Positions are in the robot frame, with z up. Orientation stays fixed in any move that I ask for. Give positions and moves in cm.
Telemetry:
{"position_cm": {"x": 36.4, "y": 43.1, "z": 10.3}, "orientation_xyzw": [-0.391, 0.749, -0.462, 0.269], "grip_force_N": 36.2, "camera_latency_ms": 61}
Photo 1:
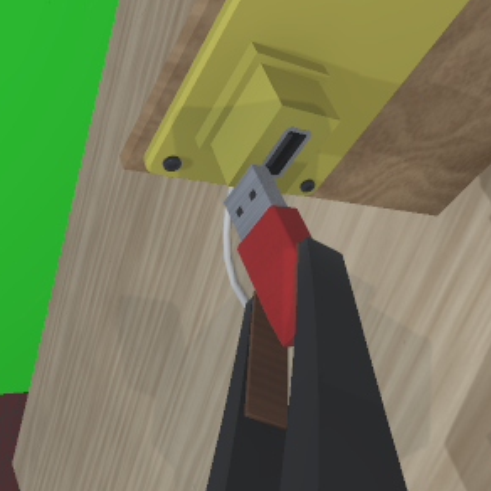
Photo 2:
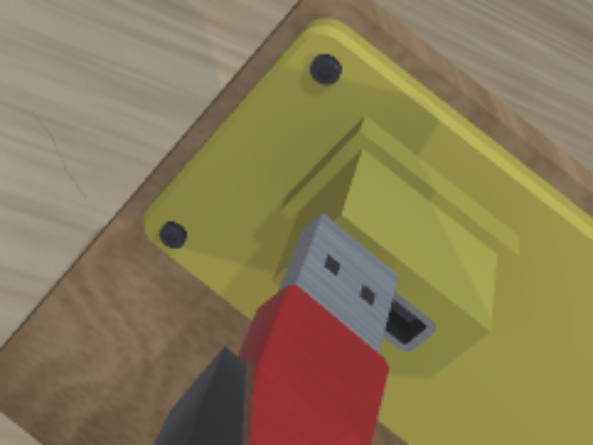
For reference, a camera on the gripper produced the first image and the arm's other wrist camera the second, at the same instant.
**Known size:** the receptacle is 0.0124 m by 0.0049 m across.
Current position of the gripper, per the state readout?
{"x": 36.4, "y": 43.1, "z": 10.3}
